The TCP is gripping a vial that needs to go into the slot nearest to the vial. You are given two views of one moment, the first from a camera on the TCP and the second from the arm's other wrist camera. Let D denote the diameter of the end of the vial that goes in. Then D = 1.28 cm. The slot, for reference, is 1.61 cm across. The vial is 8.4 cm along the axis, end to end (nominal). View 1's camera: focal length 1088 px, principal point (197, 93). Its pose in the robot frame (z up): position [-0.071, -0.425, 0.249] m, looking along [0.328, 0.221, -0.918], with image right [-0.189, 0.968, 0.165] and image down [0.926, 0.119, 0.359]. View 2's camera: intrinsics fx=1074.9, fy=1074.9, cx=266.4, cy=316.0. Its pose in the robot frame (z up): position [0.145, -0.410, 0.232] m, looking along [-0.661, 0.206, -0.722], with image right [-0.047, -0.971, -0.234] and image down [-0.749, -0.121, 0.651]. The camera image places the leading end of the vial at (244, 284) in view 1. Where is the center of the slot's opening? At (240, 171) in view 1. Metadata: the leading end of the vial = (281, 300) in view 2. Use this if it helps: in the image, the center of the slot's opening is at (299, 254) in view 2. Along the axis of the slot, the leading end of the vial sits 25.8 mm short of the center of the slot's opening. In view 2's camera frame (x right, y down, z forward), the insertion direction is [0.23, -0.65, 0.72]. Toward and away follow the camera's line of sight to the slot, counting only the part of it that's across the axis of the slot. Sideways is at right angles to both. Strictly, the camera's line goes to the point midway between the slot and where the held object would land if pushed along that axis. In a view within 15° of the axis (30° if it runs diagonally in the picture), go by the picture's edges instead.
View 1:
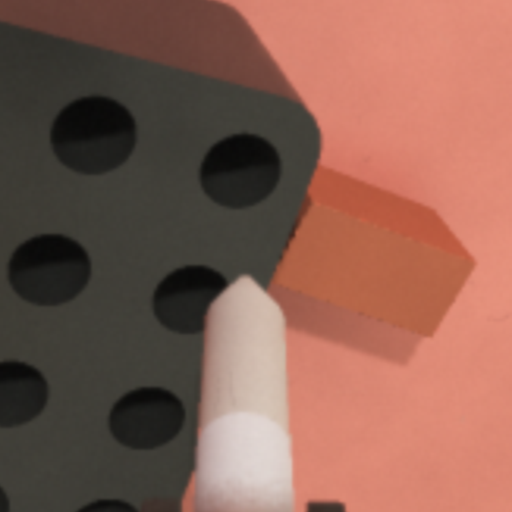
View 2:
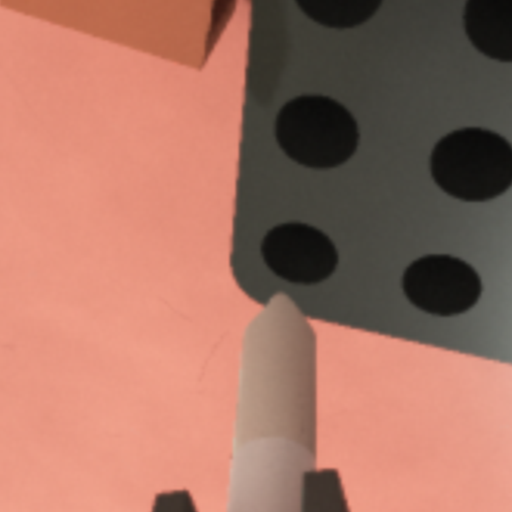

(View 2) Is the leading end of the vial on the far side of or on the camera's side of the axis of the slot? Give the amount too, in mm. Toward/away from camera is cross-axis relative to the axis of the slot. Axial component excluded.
Camera's side, 10.1 mm
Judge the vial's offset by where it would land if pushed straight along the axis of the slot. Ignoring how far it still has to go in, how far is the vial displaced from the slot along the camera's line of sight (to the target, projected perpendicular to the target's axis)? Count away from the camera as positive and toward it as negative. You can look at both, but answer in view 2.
-10.1 mm
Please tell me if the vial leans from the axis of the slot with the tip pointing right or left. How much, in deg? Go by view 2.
Left, 10°
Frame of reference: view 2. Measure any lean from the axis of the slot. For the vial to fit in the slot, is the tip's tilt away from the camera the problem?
Yes
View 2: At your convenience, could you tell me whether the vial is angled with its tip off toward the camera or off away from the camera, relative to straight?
Away
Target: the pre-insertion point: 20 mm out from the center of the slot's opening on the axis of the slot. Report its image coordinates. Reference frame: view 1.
(263, 220)
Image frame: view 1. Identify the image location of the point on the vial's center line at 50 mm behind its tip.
(243, 494)
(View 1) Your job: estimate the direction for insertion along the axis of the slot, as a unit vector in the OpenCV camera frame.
[-0.17, -0.36, 0.92]
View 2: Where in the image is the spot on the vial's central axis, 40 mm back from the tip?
(274, 460)
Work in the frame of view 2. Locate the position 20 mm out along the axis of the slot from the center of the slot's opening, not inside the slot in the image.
(276, 318)
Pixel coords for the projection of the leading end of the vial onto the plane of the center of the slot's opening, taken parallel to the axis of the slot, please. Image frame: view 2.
(310, 216)
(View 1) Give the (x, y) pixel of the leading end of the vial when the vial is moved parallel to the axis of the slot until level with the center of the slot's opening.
(217, 215)
